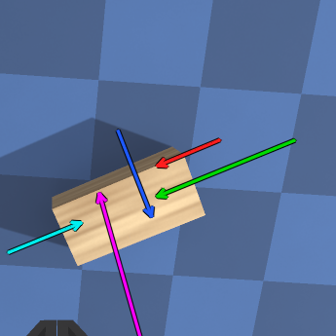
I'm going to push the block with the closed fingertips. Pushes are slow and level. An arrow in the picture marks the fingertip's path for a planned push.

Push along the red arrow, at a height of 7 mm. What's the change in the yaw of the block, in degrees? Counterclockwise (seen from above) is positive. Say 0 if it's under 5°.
14

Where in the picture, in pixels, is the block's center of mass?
[125, 205]

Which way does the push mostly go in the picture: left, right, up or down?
left

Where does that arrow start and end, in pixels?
From [219, 140] to [157, 165]
